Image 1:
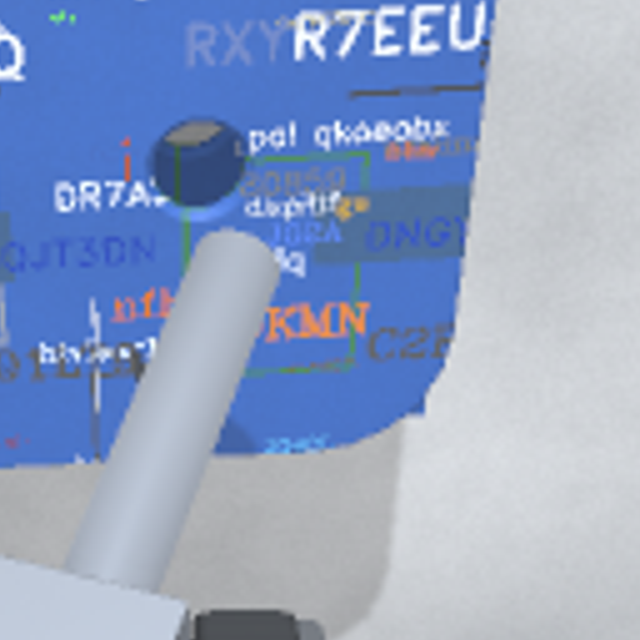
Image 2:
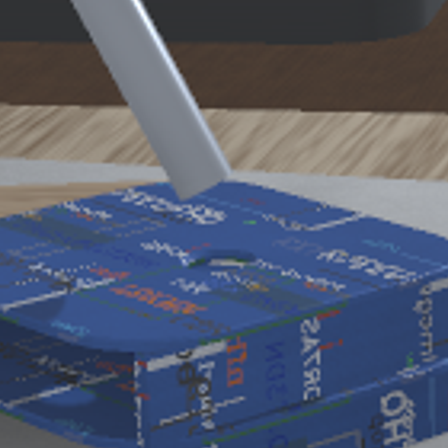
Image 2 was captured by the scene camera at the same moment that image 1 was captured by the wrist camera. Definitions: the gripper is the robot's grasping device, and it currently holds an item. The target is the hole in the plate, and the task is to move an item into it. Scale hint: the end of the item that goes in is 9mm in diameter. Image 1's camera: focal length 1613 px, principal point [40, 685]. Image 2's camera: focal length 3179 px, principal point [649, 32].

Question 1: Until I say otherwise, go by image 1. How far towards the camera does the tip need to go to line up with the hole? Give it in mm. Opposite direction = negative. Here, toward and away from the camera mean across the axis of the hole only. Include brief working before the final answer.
Image 1: tip at [237, 263], hole at [199, 171]
Image 2: tip at [207, 186], hole at [218, 259]
Let g be the gap along the axis, d the offset away from image 1's camera, and s the offset to the right in image 1
s ≈ 2.4 mm
In image 1 it looks 9.5 mm out along the axis: 0.45 g + 0.89 d - 0.01 s = 9.5
In image 2 it looks 11.2 mm out along the axis: 0.96 g - 0.2 d - 0.19 s = 11.2
Solving: g = 13.0 mm, d = 4.1 mm
Final answer: 4.1
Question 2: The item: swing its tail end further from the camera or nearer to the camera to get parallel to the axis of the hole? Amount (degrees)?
Nearer, 13°
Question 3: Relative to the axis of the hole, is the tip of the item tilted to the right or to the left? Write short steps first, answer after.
Tip at [237, 263]
30 mm back along its center line: [144, 495]
If it were straight, that would be at [267, 436]
The difference has a component of 133.2 px to the left
At about 11.08 px/mm, that's 133.2 / 11.08 = 12.0 mm
Its tail end leans asin(12.0 / 30) = 24° that way, so its tip points to the right
Final answer: Right
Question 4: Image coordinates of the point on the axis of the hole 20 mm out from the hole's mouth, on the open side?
[213, 267]
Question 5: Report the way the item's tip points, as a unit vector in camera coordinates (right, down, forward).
[0.34, -0.83, 0.44]
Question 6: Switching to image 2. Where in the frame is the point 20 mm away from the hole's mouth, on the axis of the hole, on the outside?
[212, 132]
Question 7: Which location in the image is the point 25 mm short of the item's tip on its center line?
[127, 40]
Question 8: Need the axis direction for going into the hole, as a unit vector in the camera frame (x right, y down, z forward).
[0.01, 0.98, 0.21]
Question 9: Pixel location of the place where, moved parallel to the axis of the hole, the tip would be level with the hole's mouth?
[210, 268]
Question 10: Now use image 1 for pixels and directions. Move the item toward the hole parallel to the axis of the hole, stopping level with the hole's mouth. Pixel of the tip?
[226, 202]
